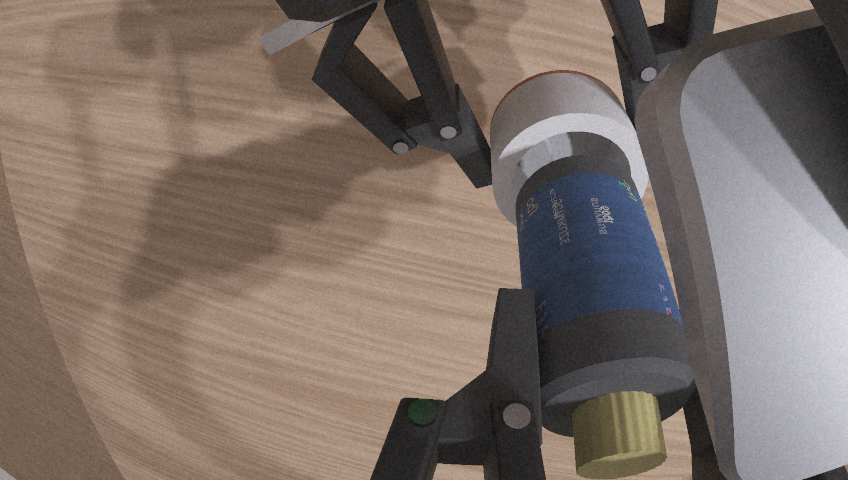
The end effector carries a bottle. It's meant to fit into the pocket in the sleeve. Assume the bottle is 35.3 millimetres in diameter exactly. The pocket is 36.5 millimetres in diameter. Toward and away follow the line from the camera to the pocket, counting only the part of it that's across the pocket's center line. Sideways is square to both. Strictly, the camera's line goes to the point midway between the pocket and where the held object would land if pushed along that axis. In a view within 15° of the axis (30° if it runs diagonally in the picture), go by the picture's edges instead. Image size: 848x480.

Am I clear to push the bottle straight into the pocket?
Yes. It's lined up and straight, so push it straight in.

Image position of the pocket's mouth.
(572, 183)

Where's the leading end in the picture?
(576, 201)

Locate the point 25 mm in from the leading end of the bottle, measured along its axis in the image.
(590, 268)

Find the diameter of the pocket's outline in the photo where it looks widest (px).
120

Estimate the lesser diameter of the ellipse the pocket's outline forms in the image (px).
94

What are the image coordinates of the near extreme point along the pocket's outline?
(559, 133)

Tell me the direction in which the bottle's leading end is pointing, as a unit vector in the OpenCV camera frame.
[0.08, -0.71, 0.70]

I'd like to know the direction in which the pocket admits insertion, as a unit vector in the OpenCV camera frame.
[0.08, -0.71, 0.70]

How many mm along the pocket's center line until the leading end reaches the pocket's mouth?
8.3 mm

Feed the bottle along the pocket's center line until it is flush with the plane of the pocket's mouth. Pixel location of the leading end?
(571, 183)
